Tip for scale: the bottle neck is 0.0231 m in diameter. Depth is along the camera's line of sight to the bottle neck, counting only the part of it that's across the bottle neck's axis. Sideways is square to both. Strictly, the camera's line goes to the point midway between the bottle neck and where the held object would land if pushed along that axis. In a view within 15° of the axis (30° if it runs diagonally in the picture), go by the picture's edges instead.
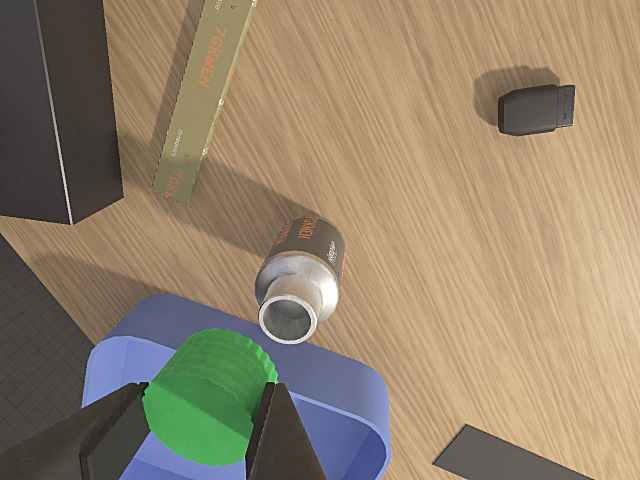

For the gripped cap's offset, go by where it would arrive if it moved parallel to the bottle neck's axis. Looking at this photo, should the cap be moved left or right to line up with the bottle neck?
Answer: It should be moved right.
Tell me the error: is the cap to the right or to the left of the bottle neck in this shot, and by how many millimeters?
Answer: To the left, 11.6 millimeters
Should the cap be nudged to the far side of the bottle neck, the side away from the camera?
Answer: Yes
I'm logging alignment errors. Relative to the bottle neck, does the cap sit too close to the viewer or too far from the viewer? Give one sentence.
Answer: It sits too close to the viewer.
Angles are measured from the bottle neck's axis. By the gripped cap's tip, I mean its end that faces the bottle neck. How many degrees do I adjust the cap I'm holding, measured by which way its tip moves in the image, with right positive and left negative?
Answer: -4.8°
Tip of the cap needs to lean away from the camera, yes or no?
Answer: Yes
